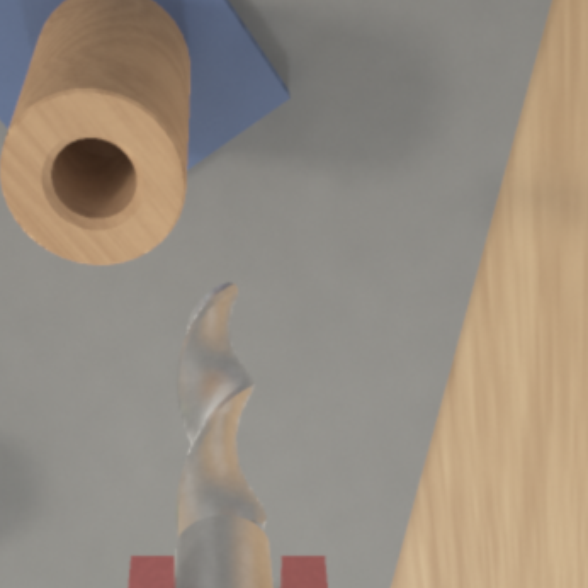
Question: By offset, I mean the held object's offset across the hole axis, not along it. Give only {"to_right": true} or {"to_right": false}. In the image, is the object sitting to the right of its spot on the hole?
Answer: {"to_right": true}

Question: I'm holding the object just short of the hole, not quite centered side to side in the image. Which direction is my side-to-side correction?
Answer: Leftward.

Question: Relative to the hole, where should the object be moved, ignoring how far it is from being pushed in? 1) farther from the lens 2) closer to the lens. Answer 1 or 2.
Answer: 2

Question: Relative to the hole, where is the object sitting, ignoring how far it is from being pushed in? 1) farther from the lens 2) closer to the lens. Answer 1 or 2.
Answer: 1
